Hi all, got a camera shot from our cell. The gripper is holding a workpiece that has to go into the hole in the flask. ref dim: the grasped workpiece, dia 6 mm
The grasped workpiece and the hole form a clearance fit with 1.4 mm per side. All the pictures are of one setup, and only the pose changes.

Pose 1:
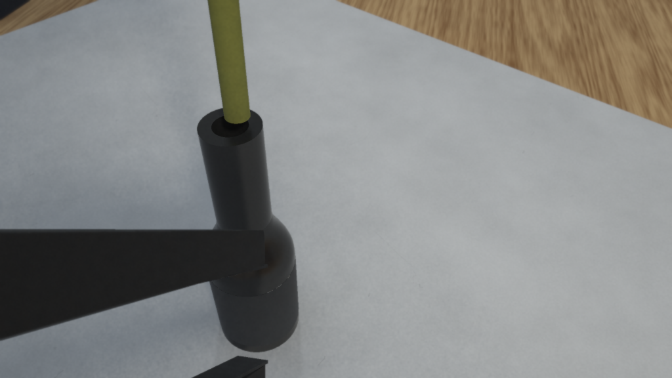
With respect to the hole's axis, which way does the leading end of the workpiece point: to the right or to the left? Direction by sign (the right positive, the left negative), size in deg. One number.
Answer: -1

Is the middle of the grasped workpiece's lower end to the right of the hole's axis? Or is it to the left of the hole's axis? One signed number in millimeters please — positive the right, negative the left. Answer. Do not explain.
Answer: +2.0
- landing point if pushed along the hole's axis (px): (238, 126)
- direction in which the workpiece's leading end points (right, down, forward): [-0.03, 0.72, 0.69]
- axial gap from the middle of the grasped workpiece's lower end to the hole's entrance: 3.1 mm

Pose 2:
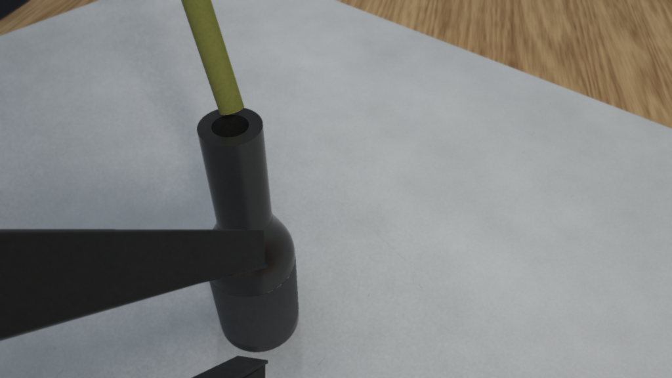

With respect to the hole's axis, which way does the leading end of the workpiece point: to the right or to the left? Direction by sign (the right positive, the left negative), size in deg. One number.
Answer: +9

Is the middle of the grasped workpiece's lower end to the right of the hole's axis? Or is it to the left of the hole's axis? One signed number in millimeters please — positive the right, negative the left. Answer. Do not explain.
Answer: +1.0
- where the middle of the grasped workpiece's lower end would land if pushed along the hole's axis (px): (233, 117)
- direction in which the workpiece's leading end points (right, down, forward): [0.20, 0.85, 0.49]
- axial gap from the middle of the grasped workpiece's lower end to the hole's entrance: 2.3 mm

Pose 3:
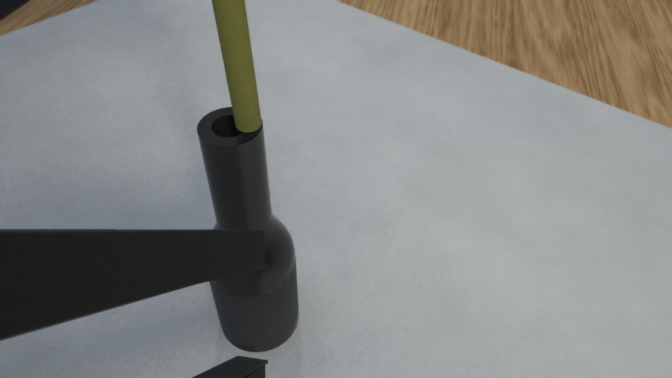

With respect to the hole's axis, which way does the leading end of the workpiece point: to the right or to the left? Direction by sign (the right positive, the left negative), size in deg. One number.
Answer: +2

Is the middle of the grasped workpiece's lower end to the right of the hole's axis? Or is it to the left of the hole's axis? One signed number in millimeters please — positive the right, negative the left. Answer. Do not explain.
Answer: +4.3
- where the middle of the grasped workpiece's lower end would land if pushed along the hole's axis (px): (249, 131)
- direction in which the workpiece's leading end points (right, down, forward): [0.00, 0.66, 0.75]
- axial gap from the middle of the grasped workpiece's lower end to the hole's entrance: 2.4 mm
